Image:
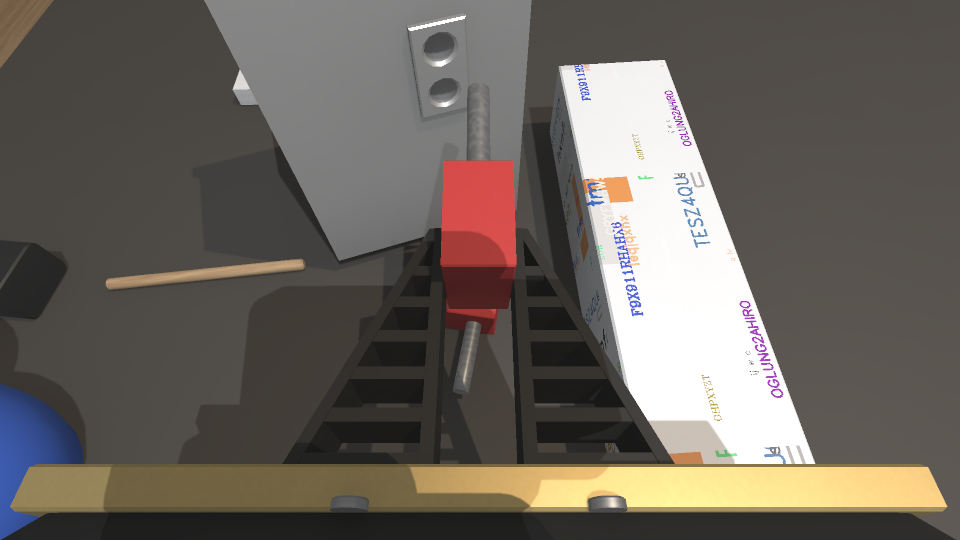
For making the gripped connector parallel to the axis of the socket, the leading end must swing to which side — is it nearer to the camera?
no
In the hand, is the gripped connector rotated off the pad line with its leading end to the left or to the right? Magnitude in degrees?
0°
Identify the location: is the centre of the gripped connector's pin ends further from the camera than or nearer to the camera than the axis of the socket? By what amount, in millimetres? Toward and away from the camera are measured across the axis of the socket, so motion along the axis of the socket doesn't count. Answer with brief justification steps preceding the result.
Leading end at (478, 108), socket at (442, 72)
Gap along the axis ≈ 12.9 mm
Pushed straight in, it lands at (461, 73)
Its miss has a component of 9.4 px further from the camera
Scale that way ≈ 3.45 px/mm
Offset = 9.4 / 3.45 = 2.7 mm
=> further, 2.7 mm
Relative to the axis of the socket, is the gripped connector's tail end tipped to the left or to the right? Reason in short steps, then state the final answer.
Leading end at (478, 108)
30 mm back along its center line: (478, 228)
If it were straight, that would be at (526, 209)
The difference has a component of 51.5 px to the left
At about 5.0 px/mm, that's 51.5 / 5.0 = 10.3 mm
Its tail end leans asin(10.3 / 30) = 20° that way, so its leading end points to the right
=> left
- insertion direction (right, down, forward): [-0.31, -0.82, 0.48]
